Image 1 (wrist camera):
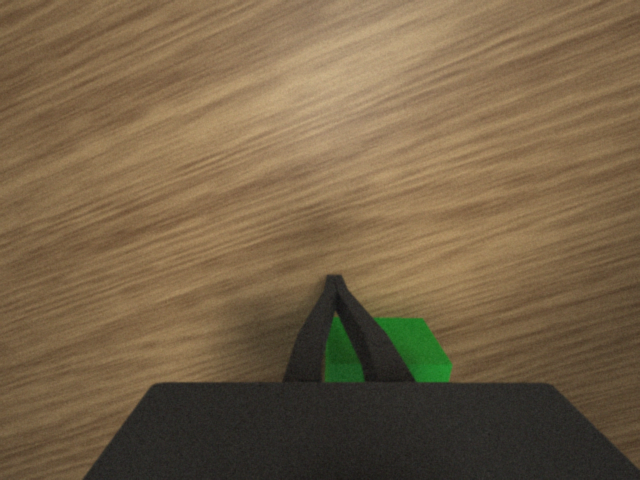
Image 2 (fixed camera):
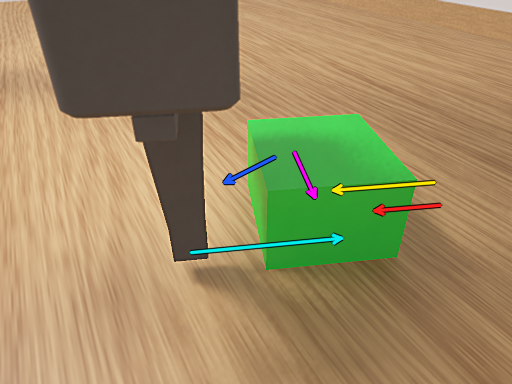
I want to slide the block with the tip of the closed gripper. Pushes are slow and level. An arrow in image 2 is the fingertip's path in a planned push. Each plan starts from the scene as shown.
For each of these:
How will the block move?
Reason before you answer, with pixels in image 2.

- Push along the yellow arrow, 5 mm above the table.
Center of mass: (317, 183)
Path: (434, 182) to (333, 190)
Looking along the push, its line passes 17 mm right of the center of mass.
Pushing on the right turns it counterclockwise.
Answer: It slides, and turns counterclockwise by about 10° (seen from above).

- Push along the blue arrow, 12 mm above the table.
Center of mass: (317, 183)
Path: (274, 157) to (224, 182)
Looking along the push, its line passes 45 mm right of the center of mass.
Pushing on the right turns it counterclockwise.
Answer: It slides, and turns counterclockwise by about 25° (seen from above).
